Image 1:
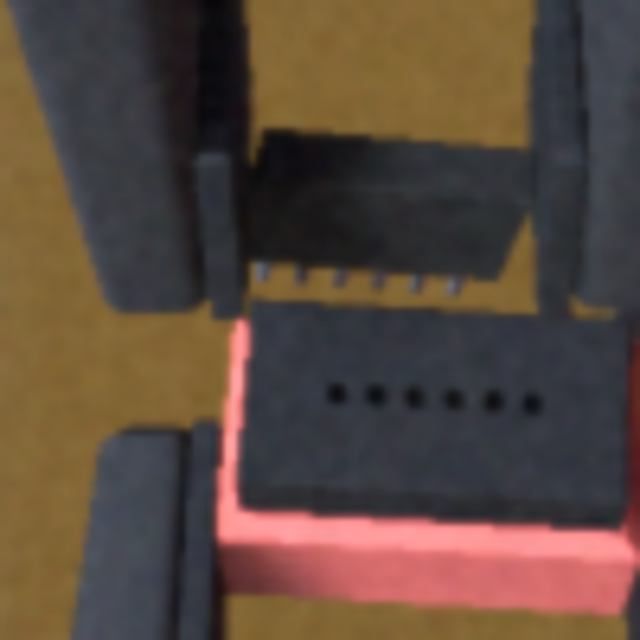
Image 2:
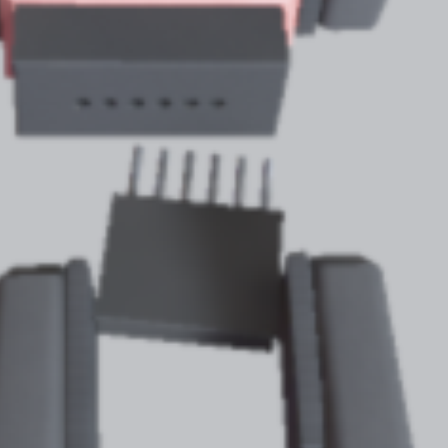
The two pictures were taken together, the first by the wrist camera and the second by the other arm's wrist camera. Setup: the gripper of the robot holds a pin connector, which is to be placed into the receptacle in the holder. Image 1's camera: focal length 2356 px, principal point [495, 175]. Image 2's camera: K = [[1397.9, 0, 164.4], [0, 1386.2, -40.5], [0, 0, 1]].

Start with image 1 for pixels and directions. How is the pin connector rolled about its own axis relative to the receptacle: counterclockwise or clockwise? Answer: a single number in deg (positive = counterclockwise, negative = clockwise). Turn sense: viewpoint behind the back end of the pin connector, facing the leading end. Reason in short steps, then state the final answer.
Across its leading end, its midline runs from [256, 275] to [458, 290]
Matched to the receptacle, that would run from [256, 272] to [458, 293]
So it's rolled about 2° counterclockwise
=> +2
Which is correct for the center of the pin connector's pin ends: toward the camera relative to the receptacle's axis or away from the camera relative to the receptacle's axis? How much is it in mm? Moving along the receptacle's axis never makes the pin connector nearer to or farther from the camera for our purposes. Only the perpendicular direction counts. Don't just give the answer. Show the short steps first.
Image 1: leading end at [358, 282], receptacle at [436, 397]
Image 2: leading end at [203, 154], receptacle at [149, 103]
Let g be the gap along the axis, d the offset away from image 1's camera, and s the offset to the right in image 1
s ≈ -5.2 mm
In image 1 it looks 7.2 mm out along the axis: 0.33 g + 0.94 d + 0.05 s = 7.2
In image 2 it looks 5.1 mm out along the axis: 0.83 g + 0.56 d - 0.01 s = 5.1
Solving: g = 1.0 mm, d = 7.6 mm
=> away, 7.6 mm
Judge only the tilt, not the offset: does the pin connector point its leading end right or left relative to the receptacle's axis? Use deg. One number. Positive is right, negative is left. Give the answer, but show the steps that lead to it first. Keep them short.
Leading end at [358, 282]
10 mm back along its center line: [378, 224]
If it were straight, that would be at [356, 222]
The difference has a component of 21.9 px right
At about 16.15 px/mm, that's 21.9 / 16.15 = 1.4 mm
Its back end leans asin(1.4 / 10) = 8° that way, so its leading end points left
=> -8
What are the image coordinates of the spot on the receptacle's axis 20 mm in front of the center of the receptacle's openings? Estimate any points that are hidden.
[444, 282]
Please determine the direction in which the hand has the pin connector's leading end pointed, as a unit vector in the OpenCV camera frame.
[-0.18, 0.40, 0.90]
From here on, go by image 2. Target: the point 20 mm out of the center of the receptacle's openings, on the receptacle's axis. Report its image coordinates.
[154, 298]
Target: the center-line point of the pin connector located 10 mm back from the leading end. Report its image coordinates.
[193, 245]
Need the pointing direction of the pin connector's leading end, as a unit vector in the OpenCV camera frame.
[0.11, -0.76, 0.64]
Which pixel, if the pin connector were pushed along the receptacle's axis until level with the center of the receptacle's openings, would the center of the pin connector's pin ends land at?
[202, 145]
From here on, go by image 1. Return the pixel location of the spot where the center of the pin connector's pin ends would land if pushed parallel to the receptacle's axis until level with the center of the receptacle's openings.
[358, 288]
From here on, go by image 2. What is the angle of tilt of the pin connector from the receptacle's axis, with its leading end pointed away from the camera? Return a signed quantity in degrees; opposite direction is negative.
+1
